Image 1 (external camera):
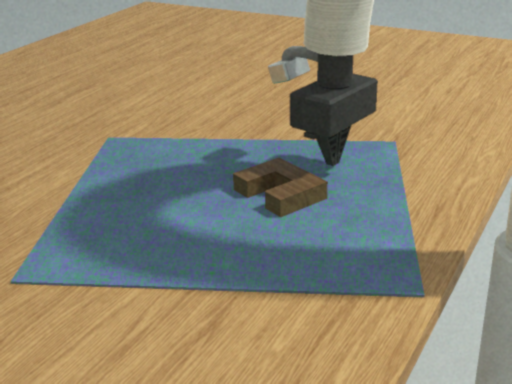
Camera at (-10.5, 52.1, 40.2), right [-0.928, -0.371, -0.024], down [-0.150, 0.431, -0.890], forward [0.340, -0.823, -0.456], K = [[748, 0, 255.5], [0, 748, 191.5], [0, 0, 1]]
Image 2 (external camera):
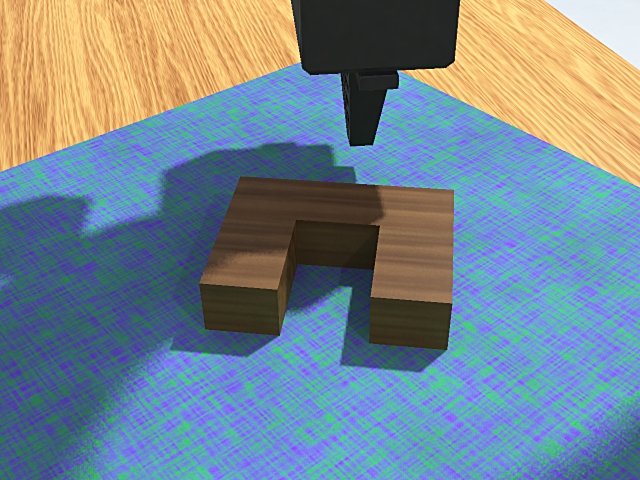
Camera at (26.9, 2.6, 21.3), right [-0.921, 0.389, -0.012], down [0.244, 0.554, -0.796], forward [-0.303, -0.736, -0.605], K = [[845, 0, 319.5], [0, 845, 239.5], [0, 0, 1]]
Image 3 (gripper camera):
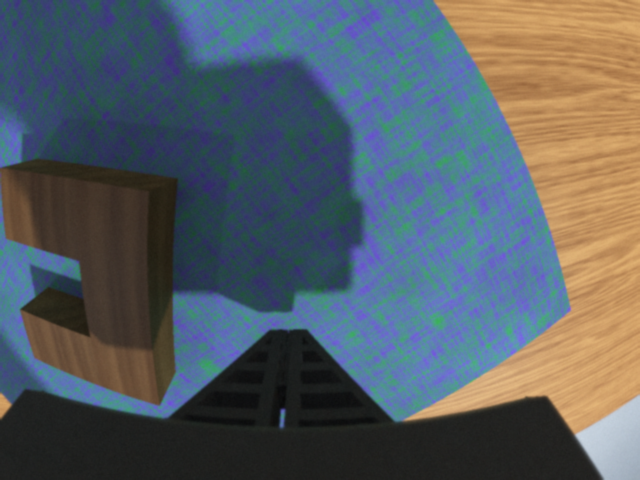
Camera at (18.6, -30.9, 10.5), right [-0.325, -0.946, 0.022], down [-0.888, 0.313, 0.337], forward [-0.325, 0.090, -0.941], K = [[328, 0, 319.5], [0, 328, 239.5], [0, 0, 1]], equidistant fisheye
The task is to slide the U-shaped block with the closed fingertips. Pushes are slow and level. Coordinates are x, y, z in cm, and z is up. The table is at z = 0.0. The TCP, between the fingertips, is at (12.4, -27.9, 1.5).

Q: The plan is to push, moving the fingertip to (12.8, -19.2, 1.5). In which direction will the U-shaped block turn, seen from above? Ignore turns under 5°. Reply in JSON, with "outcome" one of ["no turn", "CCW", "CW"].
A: {"outcome": "CW"}
